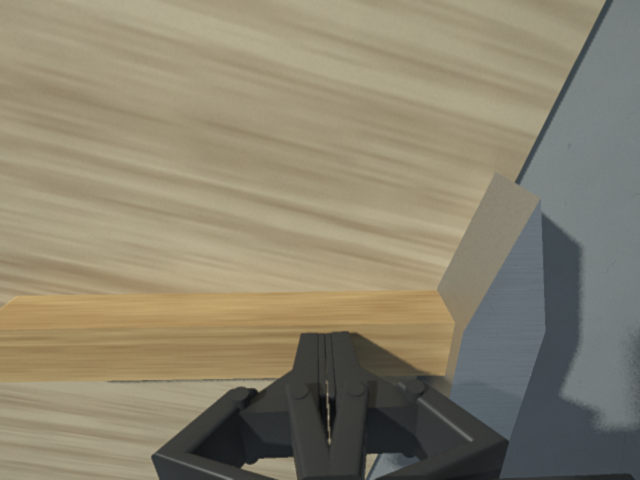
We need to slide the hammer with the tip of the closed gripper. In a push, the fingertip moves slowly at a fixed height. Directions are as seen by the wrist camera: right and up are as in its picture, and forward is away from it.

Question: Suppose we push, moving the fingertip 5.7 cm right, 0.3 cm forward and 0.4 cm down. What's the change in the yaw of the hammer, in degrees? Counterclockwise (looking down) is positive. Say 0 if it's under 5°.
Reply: 0

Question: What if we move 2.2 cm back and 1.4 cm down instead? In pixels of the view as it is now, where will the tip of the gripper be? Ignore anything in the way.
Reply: [326, 430]

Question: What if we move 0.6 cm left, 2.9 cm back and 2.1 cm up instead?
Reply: [304, 304]
